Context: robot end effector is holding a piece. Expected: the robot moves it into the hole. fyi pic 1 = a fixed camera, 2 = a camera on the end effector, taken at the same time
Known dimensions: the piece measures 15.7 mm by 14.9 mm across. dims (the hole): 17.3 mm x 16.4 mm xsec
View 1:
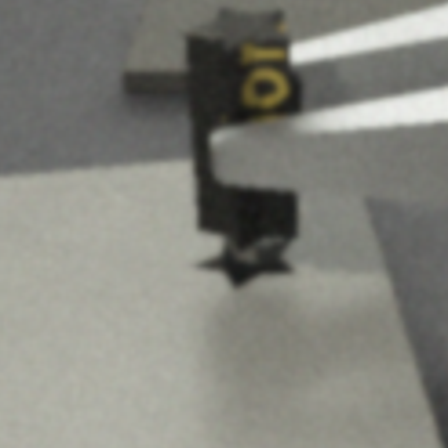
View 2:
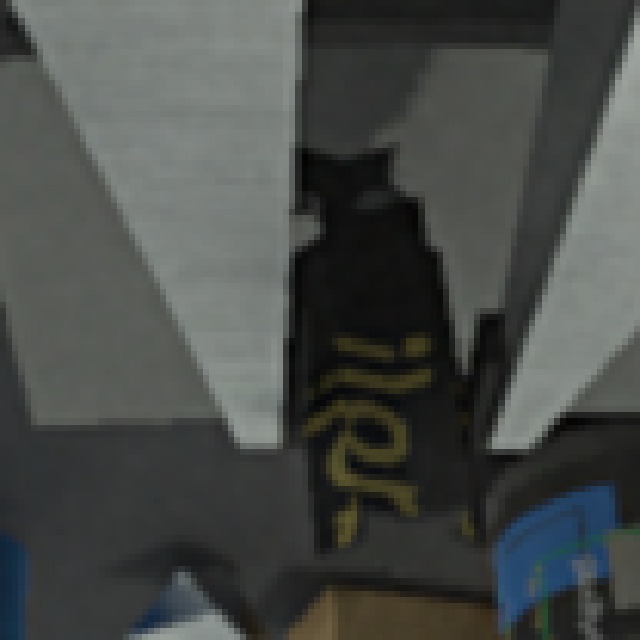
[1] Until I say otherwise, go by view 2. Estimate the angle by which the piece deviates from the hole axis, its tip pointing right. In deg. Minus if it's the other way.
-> -3

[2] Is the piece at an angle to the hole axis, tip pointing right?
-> No

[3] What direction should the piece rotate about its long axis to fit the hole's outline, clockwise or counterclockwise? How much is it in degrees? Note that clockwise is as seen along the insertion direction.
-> Counterclockwise, 1°

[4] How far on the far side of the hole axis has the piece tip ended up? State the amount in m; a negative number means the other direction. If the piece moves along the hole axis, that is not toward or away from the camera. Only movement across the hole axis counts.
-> -0.0006
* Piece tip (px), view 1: (252, 228)
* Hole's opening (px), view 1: (248, 260)
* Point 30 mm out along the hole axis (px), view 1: (238, 83)
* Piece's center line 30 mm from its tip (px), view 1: (242, 52)
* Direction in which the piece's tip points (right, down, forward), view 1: [0.02, 0.90, 0.44]
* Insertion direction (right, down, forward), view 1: [0.03, 0.92, 0.40]
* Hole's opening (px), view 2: (341, 190)
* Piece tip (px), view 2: (364, 235)
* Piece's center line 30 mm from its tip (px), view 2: (402, 501)
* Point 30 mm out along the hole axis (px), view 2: (360, 444)
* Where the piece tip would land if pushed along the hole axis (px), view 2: (359, 185)
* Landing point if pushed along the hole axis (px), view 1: (254, 266)

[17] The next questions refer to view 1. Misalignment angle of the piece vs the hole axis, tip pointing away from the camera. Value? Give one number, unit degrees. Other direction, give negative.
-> 3

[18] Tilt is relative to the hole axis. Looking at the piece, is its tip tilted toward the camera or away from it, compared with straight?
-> away
